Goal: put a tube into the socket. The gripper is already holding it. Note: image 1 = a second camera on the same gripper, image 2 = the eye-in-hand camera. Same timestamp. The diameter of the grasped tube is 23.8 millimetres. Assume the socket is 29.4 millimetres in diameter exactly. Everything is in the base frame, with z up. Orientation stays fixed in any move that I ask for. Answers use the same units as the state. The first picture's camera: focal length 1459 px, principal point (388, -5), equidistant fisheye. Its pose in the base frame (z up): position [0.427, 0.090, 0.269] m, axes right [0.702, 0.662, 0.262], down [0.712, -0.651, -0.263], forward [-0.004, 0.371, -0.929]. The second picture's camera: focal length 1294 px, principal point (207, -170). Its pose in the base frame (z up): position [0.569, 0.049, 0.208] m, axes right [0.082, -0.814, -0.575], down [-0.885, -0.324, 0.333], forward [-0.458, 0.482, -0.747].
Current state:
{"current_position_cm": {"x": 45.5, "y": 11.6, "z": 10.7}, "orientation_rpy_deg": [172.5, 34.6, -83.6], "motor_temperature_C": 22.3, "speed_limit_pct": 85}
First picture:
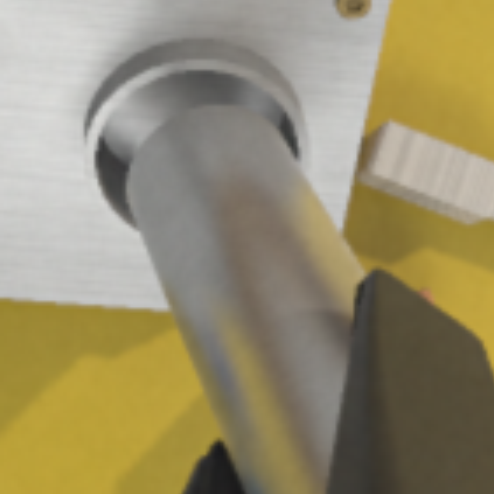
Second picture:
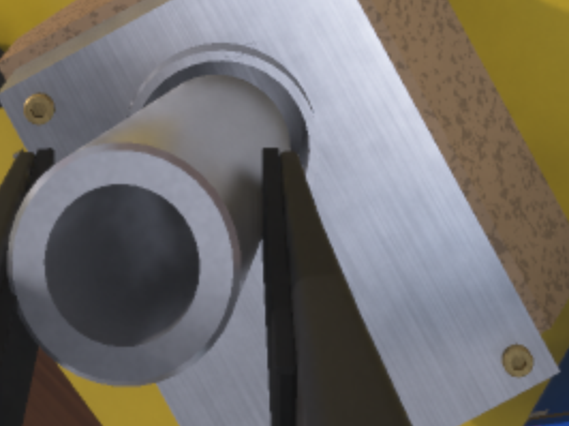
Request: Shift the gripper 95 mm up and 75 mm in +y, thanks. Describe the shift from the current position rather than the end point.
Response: {"x": 0.0, "y": 7.5, "z": 9.5}
